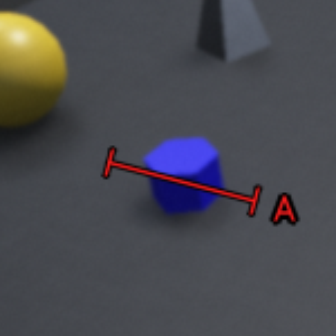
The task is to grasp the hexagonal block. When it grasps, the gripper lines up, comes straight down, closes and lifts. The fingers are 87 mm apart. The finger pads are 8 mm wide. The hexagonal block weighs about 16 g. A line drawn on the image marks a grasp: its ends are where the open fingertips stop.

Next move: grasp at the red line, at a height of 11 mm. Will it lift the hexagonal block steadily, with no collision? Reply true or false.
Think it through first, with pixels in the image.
Open fingertips: [109, 162] and [254, 201]
Way in: clear.
The fingers overlap it by 11 mm from their tips.
Width at the pads: 30 mm
Once gripped, the pads press on it head-on.
Weight: about 16 g
Center of mass: [184, 175], 6 mm horizontally from the middle of where it's gripped
The pads can hold that.
Answer: true
